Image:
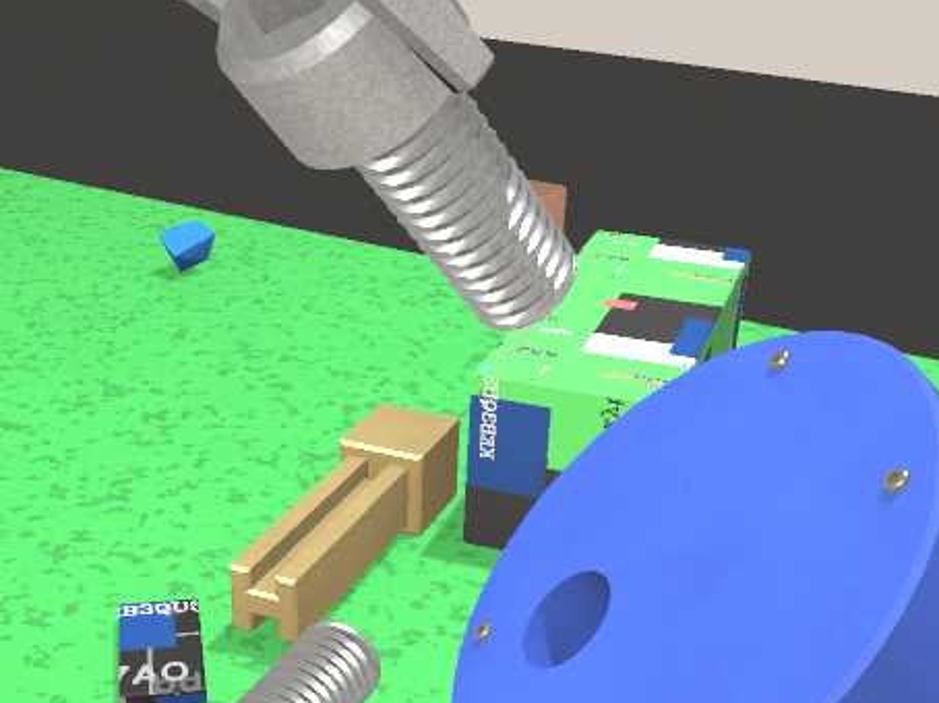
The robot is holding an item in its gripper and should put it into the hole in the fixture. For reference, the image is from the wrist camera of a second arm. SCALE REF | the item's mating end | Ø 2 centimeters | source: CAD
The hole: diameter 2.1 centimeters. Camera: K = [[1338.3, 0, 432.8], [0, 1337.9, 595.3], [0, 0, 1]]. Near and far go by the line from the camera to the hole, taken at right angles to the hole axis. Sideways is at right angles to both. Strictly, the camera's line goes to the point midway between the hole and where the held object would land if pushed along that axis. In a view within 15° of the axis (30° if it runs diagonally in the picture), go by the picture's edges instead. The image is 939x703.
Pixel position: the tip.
(526, 285)

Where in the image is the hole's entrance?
(565, 619)

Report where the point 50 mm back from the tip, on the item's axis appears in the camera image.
(366, 69)

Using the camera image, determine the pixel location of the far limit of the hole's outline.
(545, 596)

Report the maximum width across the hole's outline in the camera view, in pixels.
115 px

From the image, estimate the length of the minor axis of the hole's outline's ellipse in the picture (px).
62 px

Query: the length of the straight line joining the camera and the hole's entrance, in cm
24.4 cm

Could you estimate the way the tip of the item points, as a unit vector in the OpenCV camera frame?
[0.50, 0.43, 0.75]

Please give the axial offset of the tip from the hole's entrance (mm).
44 mm

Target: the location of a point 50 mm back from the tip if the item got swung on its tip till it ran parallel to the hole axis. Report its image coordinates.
(304, 70)

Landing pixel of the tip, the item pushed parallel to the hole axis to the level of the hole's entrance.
(688, 441)

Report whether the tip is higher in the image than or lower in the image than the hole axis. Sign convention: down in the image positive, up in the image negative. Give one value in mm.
-39

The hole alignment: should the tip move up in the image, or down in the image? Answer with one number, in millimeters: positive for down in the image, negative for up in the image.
39

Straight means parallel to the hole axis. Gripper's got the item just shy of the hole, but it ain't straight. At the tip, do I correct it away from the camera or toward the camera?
Toward
